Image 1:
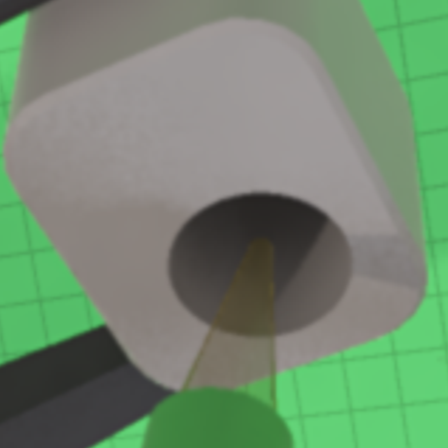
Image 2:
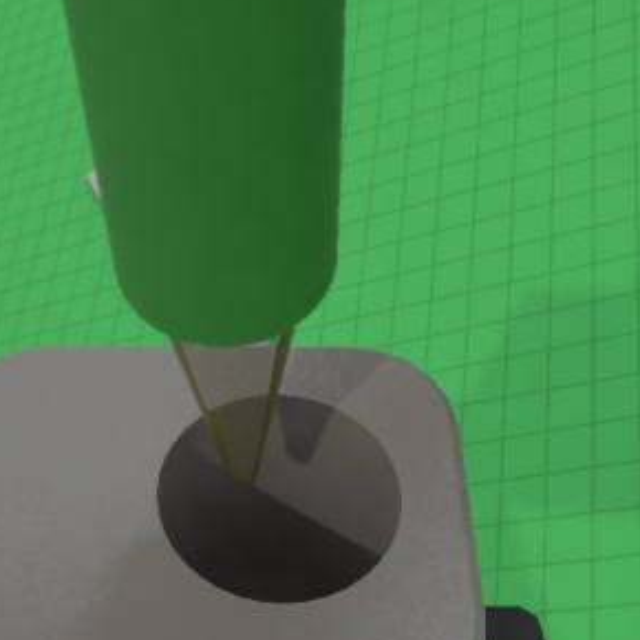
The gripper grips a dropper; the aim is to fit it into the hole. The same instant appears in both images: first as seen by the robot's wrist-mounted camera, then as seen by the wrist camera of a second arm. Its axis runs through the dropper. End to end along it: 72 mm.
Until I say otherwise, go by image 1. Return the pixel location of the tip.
[261, 245]
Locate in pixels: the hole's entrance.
[259, 267]
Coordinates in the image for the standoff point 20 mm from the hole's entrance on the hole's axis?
[259, 439]
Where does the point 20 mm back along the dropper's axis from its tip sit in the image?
[225, 413]
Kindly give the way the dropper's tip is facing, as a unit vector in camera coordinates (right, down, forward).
[0.19, -0.68, 0.70]
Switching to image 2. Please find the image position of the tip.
[243, 475]
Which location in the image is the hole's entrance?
[278, 493]
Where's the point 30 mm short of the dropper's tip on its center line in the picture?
[218, 159]
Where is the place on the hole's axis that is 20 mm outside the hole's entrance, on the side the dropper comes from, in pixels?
[296, 275]
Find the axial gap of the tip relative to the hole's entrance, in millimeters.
0.2 mm
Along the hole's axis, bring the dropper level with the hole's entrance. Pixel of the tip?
[243, 477]
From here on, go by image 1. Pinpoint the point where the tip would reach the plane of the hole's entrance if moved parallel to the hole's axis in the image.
[261, 243]
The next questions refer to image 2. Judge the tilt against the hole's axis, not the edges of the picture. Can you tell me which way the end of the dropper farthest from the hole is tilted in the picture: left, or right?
Left
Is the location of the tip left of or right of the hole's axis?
left
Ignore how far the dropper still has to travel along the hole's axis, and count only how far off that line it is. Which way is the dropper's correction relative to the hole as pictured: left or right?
Right
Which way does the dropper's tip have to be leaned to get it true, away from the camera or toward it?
Toward
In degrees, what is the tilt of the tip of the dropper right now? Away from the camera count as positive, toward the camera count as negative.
+6.4°
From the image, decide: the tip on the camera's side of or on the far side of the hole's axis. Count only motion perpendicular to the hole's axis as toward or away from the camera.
far side
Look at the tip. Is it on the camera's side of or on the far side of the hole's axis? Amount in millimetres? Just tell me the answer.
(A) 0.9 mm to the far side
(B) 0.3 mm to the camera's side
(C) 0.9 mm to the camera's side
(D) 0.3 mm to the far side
A
